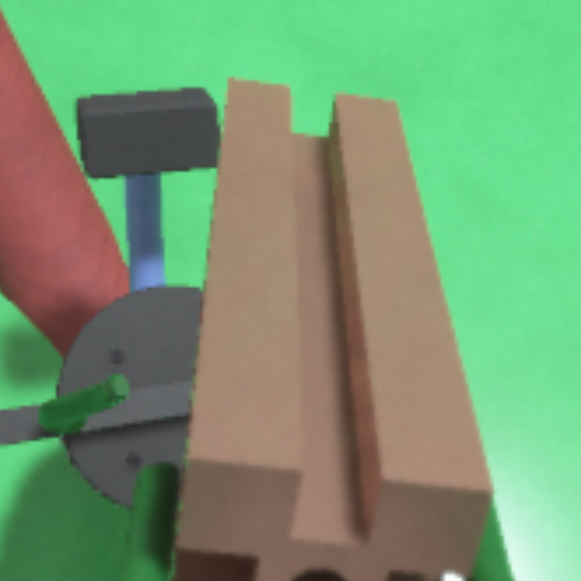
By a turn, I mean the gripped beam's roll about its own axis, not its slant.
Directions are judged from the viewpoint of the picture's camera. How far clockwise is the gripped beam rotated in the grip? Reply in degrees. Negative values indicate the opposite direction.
7
